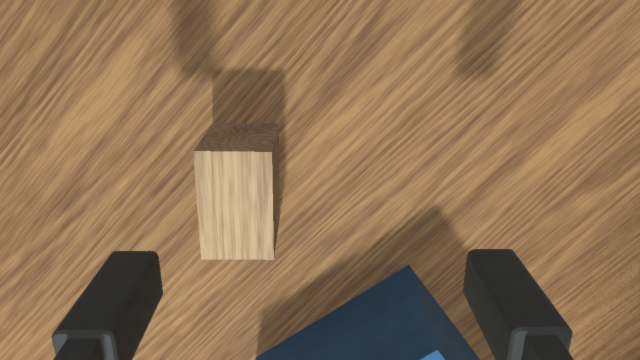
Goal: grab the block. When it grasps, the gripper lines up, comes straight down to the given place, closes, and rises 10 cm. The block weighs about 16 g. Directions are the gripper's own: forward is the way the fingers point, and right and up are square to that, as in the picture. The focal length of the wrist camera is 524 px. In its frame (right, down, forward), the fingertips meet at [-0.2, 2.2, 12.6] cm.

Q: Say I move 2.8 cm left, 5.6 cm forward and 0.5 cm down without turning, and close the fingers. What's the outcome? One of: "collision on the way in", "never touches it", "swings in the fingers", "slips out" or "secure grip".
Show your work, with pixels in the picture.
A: Open fingertips: [124, 199] and [337, 198]
Their height above the table: 1.3 cm
Way in: clear.
The fingers overlap it by 1.9 cm from their tips.
Width at the pads: 2.2 cm
Once gripped, the pads press on it head-on.
Weight: about 16 g
Center of mass: [241, 188], 0.5 cm horizontally from the middle of where it's gripped
The pads can hold that.
Answer: secure grip
